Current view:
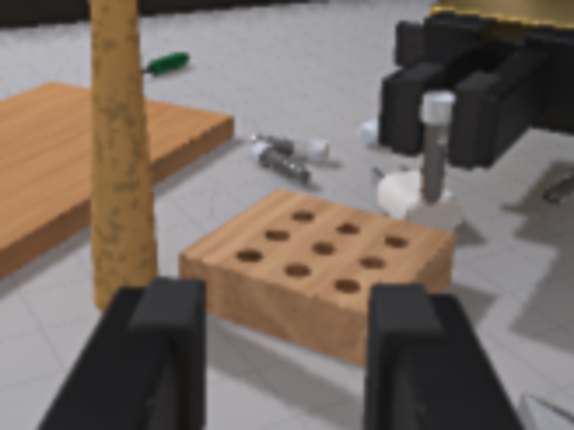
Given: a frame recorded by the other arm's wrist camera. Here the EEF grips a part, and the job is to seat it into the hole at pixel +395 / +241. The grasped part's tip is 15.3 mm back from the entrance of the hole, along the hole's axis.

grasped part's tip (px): (430, 205)
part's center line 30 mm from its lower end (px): (437, 117)
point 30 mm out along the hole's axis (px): (402, 158)
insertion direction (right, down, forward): [-0.03, 0.92, 0.38]
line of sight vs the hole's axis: 63 degrees
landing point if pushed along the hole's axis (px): (426, 247)
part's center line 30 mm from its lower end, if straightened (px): (438, 117)
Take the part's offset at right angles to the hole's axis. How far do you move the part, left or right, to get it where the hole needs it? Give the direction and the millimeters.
10 mm left
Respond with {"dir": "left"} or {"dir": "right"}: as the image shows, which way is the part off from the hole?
{"dir": "right"}
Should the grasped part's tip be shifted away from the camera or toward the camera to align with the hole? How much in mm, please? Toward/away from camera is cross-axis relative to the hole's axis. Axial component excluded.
Unclear from this view: probably between 4 mm toward and 7 mm away. I'd look again from closer, or from another side.
